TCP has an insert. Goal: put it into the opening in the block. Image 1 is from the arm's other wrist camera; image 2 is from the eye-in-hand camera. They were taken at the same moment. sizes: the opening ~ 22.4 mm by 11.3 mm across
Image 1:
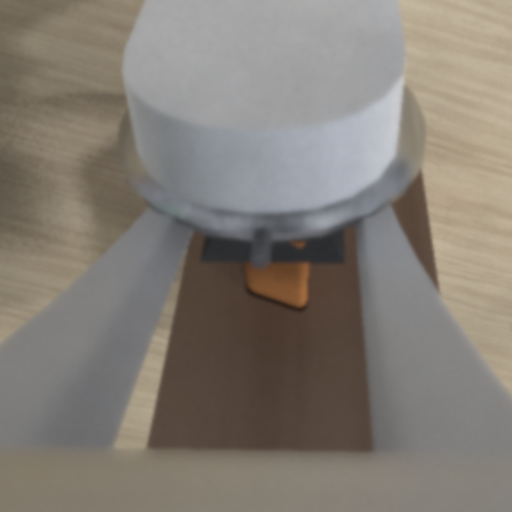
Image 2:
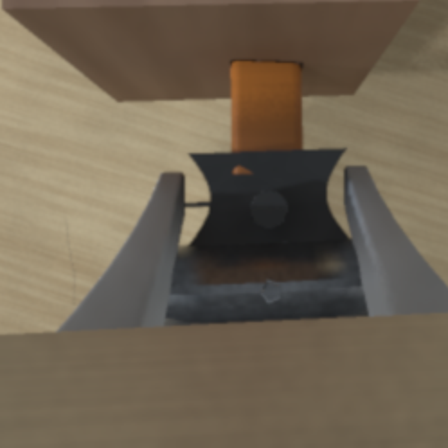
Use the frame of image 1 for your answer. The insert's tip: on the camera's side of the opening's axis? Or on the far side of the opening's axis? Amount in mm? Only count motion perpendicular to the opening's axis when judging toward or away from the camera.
0.0 mm
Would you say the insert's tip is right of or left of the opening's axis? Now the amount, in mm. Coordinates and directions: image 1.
0.2 mm right
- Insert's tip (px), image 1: [279, 261]
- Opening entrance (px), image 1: [278, 262]
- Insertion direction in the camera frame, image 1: [-0.01, 0.77, 0.64]
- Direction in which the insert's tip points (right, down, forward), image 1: [-0.01, 0.77, 0.64]
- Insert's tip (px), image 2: [266, 71]
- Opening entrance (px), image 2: [267, 69]
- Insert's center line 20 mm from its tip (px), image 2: [268, 199]
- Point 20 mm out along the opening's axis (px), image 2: [269, 198]
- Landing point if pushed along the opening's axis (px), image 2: [266, 70]
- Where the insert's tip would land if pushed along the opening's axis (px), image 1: [279, 261]
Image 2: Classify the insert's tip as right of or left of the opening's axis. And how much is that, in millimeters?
0.2 mm left
